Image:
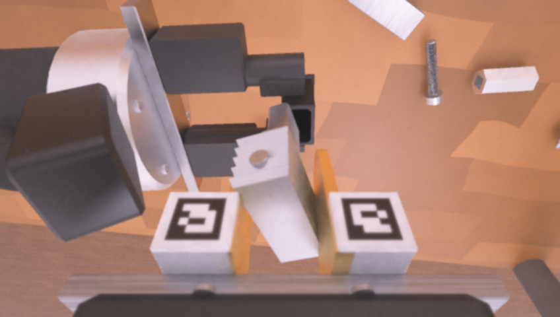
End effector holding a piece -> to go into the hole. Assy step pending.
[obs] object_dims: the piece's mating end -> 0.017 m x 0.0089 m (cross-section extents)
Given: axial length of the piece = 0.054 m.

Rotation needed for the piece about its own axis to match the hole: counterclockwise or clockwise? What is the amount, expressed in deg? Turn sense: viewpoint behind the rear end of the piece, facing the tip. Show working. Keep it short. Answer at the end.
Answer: Across its tip, its midline runs from (274, 122) to (293, 117)
Matched to the hole, that would run from (274, 120) to (293, 119)
So it's rolled about 16° counterclockwise
Final answer: 16° clockwise
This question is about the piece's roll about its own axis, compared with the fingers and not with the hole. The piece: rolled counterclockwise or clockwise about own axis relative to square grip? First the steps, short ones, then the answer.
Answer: Across its tip, its midline runs from (274, 122) to (293, 117)
Square in the fingers, that would run from (274, 120) to (293, 120)
So it's rolled about 18° counterclockwise
Final answer: Counterclockwise
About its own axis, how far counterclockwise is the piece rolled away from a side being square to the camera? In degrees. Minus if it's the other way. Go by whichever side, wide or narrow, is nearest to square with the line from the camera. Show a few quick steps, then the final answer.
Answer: Across its tip, its midline runs from (274, 122) to (293, 117)
Square to the camera, that would run from (274, 120) to (293, 120)
So it's rolled about 18° counterclockwise
Final answer: +18
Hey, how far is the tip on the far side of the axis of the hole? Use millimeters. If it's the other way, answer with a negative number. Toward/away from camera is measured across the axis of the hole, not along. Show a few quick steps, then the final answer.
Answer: Tip at (284, 120), hole at (299, 126)
Gap along the axis ≈ 0.6 mm
Pushed straight in, it lands at (284, 119)
Its miss has a component of 8.2 px toward the camera
Scale that way ≈ 1.9 px/mm
Offset = 8.2 / 1.9 = 4.3 mm
Final answer: -4.3
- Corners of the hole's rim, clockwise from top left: (287, 109), (311, 108), (310, 142), (288, 143)
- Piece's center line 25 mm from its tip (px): (284, 159)
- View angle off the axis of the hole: 36°
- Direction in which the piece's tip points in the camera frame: [0.00, -0.67, 0.74]
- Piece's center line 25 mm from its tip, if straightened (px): (284, 159)
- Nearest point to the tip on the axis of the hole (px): (299, 127)
